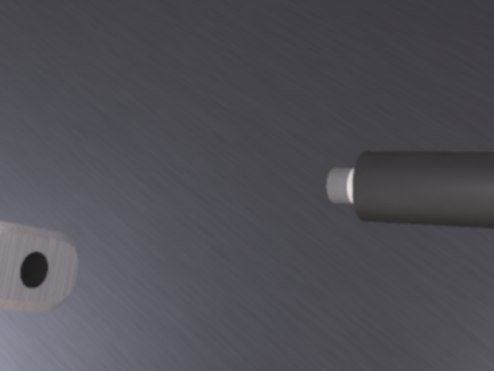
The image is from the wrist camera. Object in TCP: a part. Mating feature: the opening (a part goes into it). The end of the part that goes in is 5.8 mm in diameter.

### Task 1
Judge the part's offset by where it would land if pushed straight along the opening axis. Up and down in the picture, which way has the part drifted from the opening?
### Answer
Up
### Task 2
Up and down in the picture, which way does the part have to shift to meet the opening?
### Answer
Down
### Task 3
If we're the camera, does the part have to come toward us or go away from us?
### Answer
toward us
